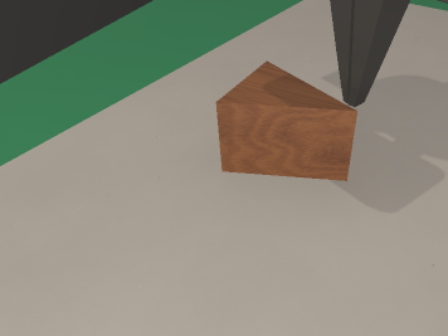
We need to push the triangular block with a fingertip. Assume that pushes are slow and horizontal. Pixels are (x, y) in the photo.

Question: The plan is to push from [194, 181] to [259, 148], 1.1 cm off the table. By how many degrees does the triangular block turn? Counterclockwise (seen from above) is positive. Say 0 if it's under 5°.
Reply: -18
